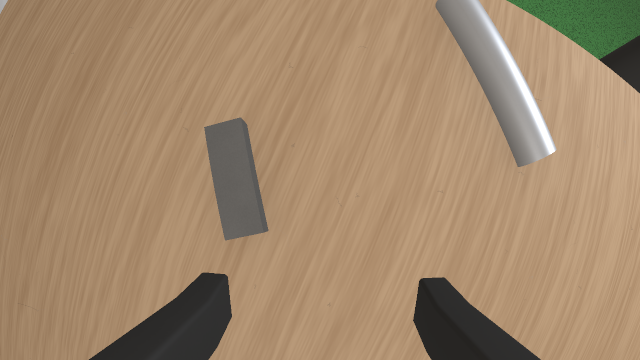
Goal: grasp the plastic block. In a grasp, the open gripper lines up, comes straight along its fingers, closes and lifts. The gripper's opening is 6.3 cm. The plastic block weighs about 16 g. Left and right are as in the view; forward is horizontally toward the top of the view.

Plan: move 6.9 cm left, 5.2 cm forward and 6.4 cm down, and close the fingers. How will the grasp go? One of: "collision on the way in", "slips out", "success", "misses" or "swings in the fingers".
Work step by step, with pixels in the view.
Open fingertips: (149, 170) and (252, 171)
Their height above the table: 0.4 cm
Way in: a finger hits the plastic block at (255, 192).
Answer: collision on the way in

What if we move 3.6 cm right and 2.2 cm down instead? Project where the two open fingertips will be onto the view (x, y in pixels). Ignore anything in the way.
(335, 286) and (482, 280)

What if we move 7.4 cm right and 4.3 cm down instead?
(413, 273) and (525, 266)

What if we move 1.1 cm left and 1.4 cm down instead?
(213, 286) and (378, 293)
